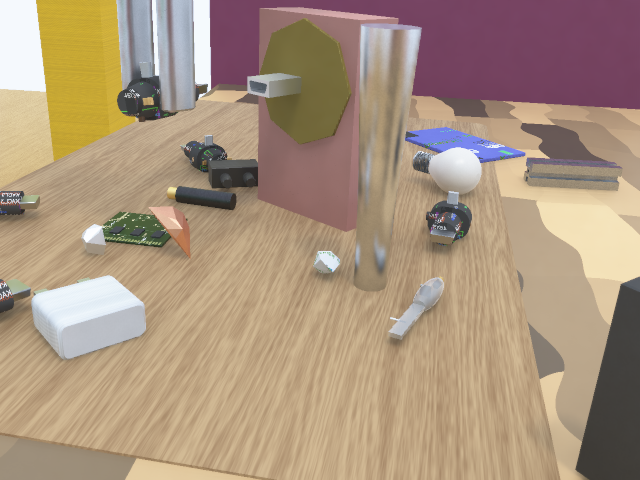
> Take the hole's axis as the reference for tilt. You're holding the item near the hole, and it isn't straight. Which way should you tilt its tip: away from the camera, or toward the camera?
toward

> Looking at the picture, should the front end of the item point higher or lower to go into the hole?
lower

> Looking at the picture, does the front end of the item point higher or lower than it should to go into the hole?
higher

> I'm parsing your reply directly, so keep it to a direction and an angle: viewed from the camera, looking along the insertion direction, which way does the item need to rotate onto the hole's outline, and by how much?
clockwise 10°

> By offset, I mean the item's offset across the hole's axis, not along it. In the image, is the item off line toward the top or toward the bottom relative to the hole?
Toward the top

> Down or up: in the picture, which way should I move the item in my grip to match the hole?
down

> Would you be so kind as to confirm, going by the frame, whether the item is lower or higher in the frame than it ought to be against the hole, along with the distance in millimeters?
Higher, 3.8 mm
